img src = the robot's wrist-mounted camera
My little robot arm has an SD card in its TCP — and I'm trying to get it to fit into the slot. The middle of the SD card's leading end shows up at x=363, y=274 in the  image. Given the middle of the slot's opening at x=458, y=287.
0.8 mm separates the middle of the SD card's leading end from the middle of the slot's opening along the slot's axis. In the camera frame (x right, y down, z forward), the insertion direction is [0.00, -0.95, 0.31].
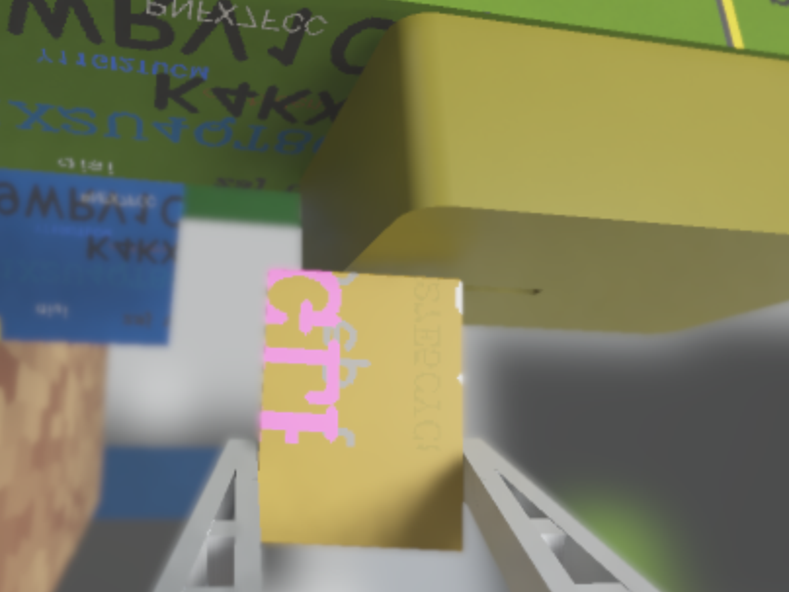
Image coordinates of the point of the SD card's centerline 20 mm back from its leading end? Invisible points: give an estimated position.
x=360, y=439

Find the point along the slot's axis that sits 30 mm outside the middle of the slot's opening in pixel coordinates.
x=479, y=520

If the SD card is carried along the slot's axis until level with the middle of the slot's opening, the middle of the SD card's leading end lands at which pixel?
x=363, y=269

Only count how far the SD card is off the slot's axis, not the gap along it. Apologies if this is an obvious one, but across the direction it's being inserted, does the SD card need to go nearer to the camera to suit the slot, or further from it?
further

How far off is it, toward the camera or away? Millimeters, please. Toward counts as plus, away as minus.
+11.2 mm

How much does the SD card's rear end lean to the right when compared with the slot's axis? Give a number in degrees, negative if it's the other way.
-4.0

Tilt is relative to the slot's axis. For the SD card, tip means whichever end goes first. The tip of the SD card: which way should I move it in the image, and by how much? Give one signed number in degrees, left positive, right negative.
4.0°

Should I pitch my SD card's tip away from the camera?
Yes.

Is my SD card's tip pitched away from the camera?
No.

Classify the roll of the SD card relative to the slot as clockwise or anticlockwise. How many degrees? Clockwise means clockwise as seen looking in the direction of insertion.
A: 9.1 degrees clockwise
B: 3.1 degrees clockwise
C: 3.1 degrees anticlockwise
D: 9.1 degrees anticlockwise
D

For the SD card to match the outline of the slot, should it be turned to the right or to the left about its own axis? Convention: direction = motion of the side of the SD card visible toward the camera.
right

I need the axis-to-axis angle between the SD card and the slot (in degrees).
6.6
